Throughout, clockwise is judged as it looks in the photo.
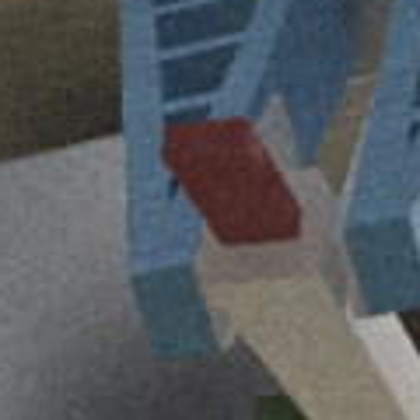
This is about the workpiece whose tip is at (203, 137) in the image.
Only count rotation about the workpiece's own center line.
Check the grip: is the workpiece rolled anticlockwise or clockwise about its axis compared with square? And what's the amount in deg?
Clockwise, 6.9°

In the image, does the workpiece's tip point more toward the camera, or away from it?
Toward

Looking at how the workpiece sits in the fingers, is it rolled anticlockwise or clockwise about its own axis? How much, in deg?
Clockwise, 6.9°
